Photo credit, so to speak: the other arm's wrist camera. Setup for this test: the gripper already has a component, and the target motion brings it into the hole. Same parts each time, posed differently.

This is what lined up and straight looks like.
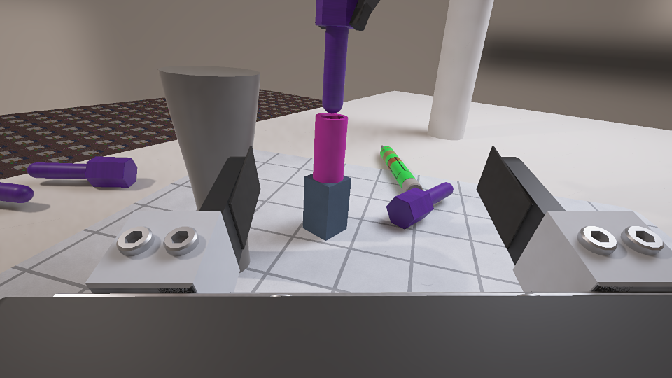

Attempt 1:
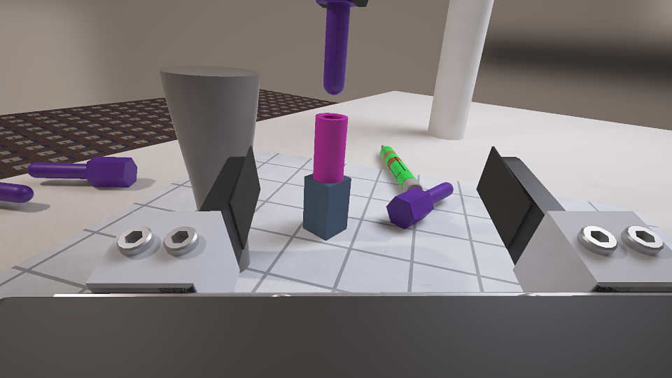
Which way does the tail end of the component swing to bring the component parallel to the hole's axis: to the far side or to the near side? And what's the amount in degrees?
0 deg
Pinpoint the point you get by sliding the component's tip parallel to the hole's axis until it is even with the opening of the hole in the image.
[331, 116]
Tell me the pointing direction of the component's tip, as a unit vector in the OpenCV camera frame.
[-0.07, 0.91, 0.40]

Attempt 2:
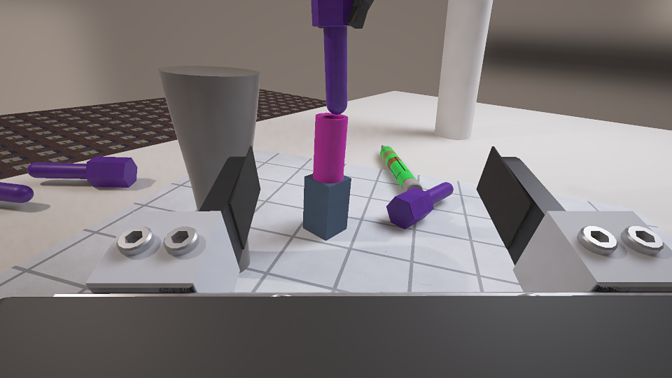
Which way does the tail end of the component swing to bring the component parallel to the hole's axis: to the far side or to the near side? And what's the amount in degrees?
Far side, 3 deg
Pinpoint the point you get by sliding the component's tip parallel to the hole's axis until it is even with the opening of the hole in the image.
[336, 117]
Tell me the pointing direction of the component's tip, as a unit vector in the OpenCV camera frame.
[0.02, 0.89, 0.45]

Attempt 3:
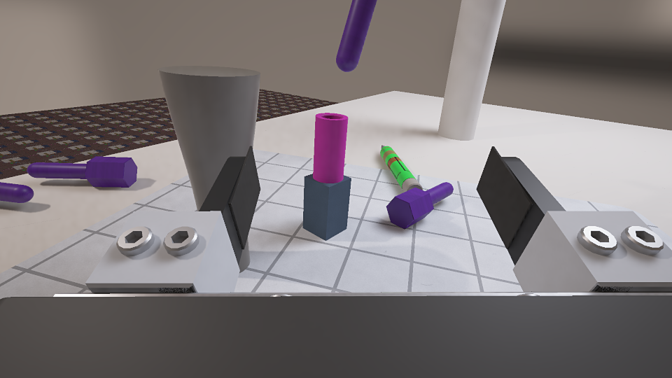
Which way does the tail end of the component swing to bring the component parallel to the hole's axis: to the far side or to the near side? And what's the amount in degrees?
Near side, 11 deg
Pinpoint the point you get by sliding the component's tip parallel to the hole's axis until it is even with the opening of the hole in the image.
[340, 119]
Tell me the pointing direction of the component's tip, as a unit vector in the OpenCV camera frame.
[-0.29, 0.93, 0.21]

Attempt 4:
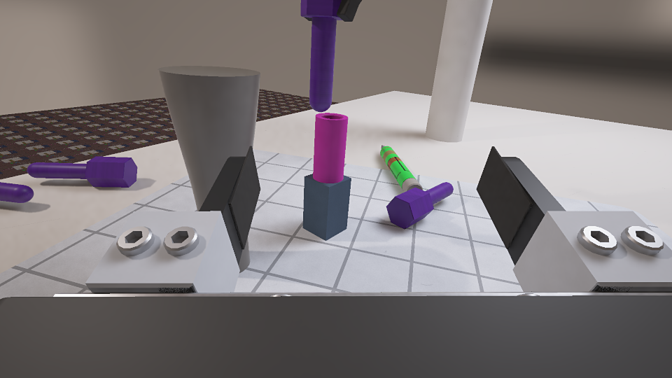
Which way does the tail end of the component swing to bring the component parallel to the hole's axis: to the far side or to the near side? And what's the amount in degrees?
0 deg
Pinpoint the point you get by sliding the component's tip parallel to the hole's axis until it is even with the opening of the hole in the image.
[319, 120]
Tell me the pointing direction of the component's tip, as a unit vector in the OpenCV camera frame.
[-0.07, 0.91, 0.40]

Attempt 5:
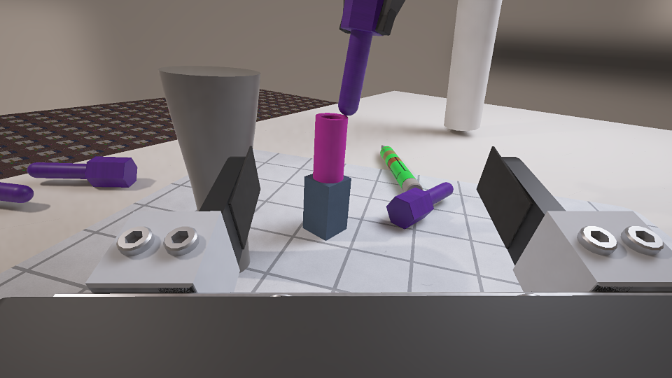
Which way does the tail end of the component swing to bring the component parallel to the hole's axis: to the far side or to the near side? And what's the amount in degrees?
Near side, 2 deg
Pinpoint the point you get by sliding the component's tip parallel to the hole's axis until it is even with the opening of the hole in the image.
[346, 116]
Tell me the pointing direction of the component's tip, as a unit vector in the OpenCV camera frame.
[-0.18, 0.92, 0.36]

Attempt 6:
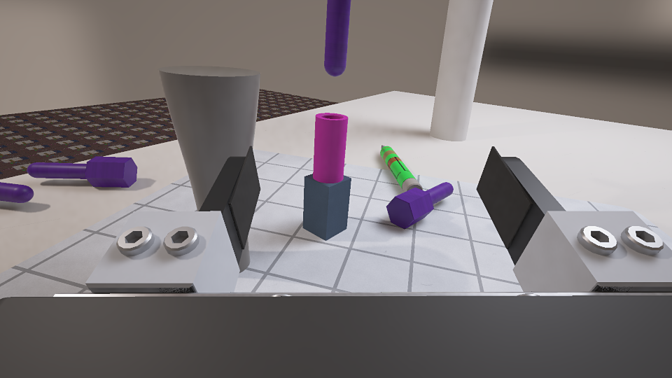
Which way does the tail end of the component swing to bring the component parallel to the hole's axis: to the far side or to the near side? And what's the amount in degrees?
0 deg
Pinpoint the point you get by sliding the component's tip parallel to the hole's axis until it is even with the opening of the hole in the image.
[331, 116]
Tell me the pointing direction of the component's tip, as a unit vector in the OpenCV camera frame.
[-0.07, 0.91, 0.40]

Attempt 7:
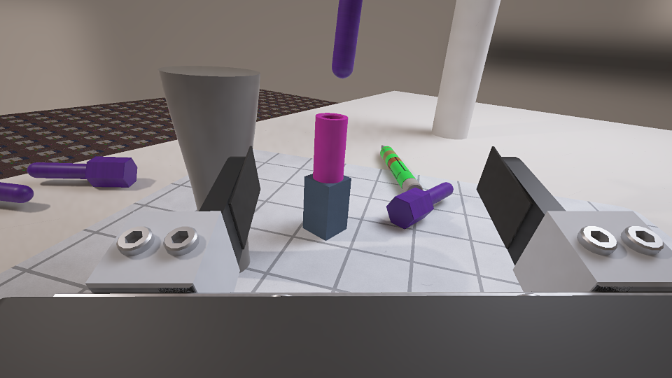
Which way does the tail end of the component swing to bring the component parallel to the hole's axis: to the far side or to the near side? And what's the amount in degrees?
Near side, 3 deg
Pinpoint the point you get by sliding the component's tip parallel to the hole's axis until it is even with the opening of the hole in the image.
[338, 116]
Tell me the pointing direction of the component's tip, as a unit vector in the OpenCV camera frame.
[-0.13, 0.93, 0.35]
